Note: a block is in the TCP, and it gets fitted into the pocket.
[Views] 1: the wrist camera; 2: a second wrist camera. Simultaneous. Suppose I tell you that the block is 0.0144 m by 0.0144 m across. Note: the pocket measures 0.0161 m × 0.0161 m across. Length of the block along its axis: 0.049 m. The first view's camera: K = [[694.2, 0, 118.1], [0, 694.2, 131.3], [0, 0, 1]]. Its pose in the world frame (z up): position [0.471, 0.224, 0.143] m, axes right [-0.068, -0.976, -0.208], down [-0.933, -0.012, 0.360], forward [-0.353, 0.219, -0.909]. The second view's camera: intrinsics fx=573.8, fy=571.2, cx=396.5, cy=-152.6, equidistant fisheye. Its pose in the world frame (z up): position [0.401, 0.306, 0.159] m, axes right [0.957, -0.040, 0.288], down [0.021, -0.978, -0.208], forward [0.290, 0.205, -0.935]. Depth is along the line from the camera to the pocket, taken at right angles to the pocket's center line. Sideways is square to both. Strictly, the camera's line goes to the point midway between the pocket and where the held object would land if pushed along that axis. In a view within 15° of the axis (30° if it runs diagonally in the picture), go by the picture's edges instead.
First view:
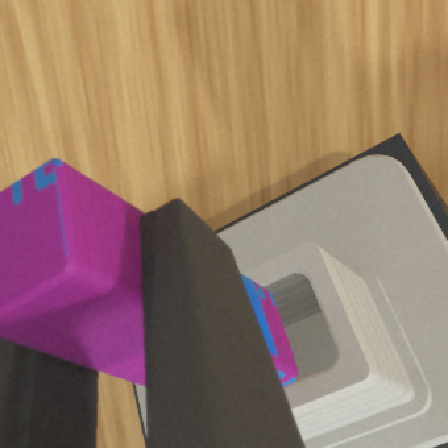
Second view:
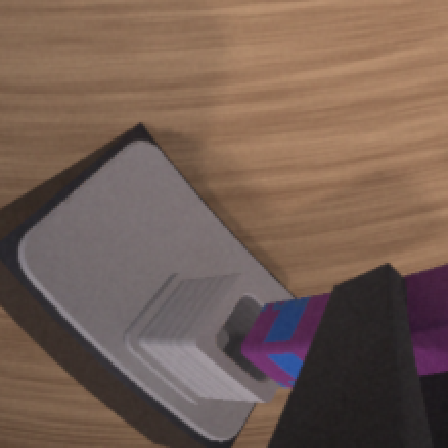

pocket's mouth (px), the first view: [276, 332]
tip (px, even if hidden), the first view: [244, 350]
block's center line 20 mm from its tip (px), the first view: [170, 314]
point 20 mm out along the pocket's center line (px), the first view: [215, 303]
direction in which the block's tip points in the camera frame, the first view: [0.60, 0.44, 0.67]
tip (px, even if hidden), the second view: [274, 345]
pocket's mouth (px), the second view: [255, 338]
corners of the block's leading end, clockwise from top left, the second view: [265, 304], [305, 340], [284, 387], [239, 350]
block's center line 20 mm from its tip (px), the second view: [353, 336]
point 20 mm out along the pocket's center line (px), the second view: [323, 333]
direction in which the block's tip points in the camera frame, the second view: [-0.80, 0.54, 0.25]
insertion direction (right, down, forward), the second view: [-0.79, 0.53, 0.29]
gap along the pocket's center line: 10.4 mm
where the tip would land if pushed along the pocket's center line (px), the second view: [240, 346]
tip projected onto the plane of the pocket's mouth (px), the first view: [274, 362]
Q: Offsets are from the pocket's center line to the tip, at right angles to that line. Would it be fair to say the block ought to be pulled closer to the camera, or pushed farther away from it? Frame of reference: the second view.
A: pushed
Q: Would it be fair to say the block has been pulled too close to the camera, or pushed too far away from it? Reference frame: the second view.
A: pulled
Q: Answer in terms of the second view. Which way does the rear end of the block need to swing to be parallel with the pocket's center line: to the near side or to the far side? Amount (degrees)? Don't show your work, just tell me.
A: 1.7° to the near side
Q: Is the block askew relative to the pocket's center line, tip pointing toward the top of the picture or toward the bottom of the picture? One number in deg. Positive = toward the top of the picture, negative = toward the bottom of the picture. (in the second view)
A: -2.1
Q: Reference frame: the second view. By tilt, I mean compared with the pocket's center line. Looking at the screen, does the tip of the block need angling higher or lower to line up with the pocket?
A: Higher
